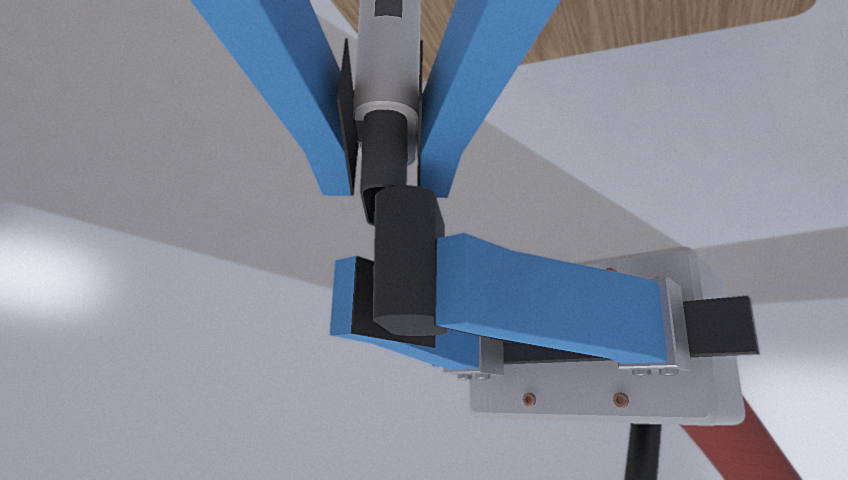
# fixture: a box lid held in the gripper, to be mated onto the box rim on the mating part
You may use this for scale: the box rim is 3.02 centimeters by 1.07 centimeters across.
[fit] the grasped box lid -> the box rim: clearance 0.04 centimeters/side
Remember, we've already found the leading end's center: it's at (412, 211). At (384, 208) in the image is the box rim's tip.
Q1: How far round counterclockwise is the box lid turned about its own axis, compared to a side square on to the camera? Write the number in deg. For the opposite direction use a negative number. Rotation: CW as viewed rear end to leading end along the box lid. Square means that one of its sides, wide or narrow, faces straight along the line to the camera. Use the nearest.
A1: 9.0
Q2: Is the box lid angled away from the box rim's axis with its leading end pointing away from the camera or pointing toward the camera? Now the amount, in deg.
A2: 0.1 degrees toward
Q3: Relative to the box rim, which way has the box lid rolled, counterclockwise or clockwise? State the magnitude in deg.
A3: 9.2 degrees counterclockwise
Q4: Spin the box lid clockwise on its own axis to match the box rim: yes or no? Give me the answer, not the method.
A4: Yes
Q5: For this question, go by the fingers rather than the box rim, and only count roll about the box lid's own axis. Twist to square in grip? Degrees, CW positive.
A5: -30.0°
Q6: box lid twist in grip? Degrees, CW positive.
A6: +30.0°
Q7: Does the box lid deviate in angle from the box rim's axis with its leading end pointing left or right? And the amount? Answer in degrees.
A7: 1.4 degrees left
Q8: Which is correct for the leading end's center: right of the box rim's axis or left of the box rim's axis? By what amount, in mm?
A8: 7.0 mm right
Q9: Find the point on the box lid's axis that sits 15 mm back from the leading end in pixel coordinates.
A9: (412, 269)
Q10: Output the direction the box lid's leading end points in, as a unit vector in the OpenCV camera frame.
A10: [-0.01, -0.95, 0.30]
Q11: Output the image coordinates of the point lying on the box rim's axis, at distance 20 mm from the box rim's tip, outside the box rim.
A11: (381, 286)
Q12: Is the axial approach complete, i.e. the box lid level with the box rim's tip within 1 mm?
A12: Yes
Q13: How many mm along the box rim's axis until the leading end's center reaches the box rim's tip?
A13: 0.6 mm
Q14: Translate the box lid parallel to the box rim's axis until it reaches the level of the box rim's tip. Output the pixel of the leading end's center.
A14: (412, 209)
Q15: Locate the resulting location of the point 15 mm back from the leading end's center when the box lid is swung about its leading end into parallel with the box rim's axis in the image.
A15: (411, 269)
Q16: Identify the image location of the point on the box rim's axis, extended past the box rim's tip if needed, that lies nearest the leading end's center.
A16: (384, 210)
